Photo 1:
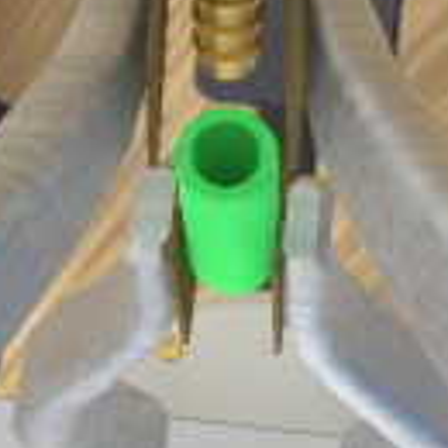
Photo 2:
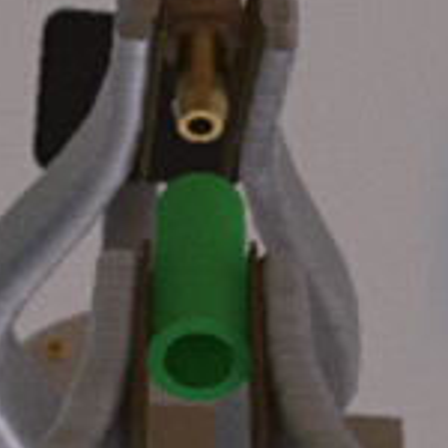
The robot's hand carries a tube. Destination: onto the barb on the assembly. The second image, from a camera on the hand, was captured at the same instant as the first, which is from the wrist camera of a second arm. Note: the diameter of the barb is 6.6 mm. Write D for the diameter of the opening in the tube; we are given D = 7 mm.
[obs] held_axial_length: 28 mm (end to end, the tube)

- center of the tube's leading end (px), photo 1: (225, 153)
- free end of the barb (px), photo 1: (227, 60)
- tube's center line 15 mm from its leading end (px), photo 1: (230, 208)
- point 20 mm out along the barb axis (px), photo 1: (225, 199)
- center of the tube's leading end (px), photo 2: (200, 211)
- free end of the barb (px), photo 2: (200, 126)
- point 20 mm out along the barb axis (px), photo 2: (199, 259)
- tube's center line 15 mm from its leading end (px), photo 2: (199, 285)
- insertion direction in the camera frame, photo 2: [0.04, -0.82, 0.57]
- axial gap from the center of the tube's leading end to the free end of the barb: 13.1 mm
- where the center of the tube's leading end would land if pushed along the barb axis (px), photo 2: (200, 126)
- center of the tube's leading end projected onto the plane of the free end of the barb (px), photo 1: (226, 60)

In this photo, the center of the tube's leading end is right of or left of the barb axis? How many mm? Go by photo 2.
0.0 mm

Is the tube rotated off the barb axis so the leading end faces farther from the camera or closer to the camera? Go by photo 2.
farther
